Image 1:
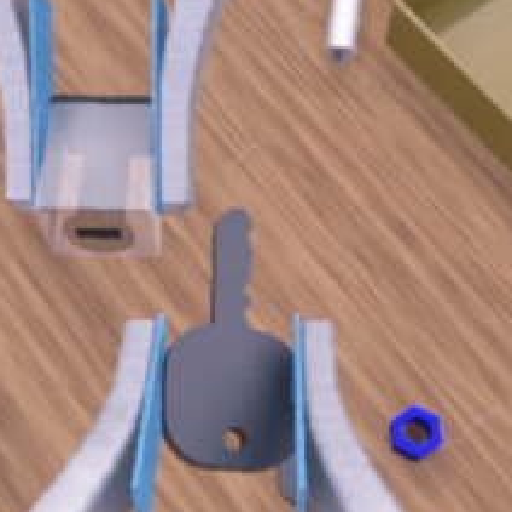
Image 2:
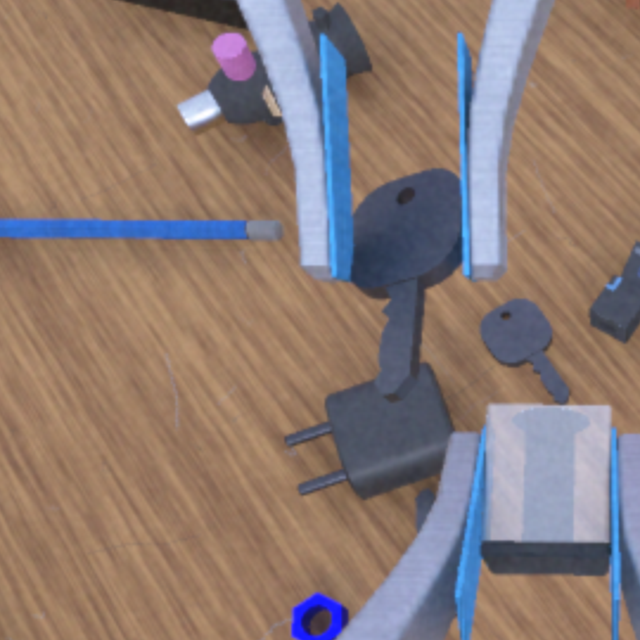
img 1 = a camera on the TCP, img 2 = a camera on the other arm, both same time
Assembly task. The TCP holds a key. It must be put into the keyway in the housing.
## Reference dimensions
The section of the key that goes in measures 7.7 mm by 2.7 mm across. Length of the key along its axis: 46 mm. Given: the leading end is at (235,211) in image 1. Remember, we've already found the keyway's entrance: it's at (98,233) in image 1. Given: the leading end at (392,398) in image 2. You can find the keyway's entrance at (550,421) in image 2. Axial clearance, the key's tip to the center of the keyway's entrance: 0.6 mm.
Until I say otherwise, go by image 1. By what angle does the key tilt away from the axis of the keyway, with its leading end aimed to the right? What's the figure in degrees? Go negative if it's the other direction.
-2
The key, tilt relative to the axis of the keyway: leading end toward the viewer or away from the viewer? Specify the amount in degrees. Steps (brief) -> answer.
Leading end at (235,211)
30 mm back along its center line: (233,373)
If it were straight, that would be at (228,364)
The difference has a component of 9.7 px away from the viewer
At about 2.56 px/mm, that's 9.7 / 2.56 = 3.8 mm
Its tail end leans asin(3.8 / 30) = 7° that way, so its leading end points toward the viewer
Answer: Toward, 7°
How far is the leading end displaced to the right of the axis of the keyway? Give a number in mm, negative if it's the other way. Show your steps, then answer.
Leading end at (235,211), keyway at (98,233)
Gap along the axis ≈ 0.6 mm
Pushed straight in, it lands at (235,208)
Its miss has a component of 134.4 px to the right
Scale that way ≈ 5.53 px/mm
Offset = 134.4 / 5.53 = 24.3 mm
Answer: 24.3
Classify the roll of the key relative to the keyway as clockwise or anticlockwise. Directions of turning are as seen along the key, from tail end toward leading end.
Clockwise
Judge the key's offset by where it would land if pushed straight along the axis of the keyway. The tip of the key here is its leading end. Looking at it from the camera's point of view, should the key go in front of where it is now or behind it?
behind
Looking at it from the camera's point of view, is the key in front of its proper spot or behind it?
front
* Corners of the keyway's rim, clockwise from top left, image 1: (74,227), (119,228), (122,238), (78,237)
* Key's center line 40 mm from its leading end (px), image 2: (410,209)
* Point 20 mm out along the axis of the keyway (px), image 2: (553,318)
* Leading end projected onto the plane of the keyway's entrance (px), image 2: (392,401)
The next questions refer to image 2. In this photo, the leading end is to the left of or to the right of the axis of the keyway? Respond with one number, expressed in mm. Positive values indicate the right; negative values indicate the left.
-27.0
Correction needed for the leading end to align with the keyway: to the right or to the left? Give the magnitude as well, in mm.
Right, 27.0 mm
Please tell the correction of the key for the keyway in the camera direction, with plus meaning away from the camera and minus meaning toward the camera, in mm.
+4.9 mm
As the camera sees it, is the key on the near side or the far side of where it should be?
the near side
